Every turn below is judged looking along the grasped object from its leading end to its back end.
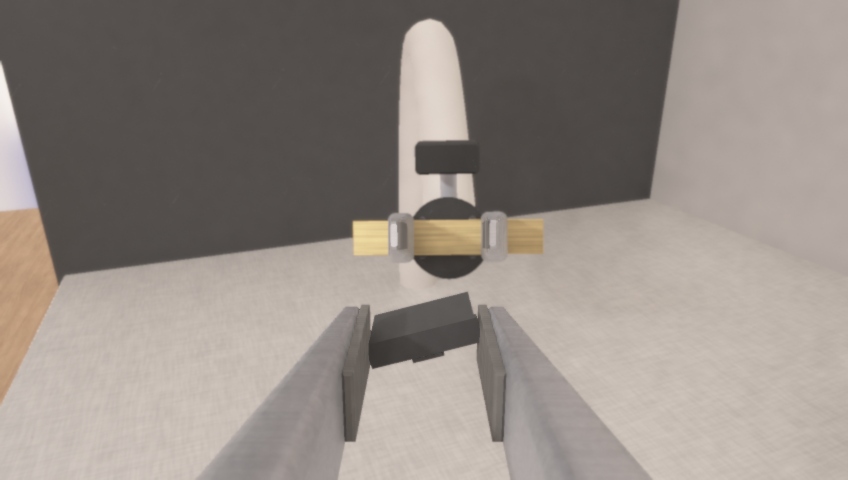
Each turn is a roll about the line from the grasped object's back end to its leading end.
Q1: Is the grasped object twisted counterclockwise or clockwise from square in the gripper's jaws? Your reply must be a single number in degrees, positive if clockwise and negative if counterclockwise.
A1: 15
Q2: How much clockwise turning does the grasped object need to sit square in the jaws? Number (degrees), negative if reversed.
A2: -15
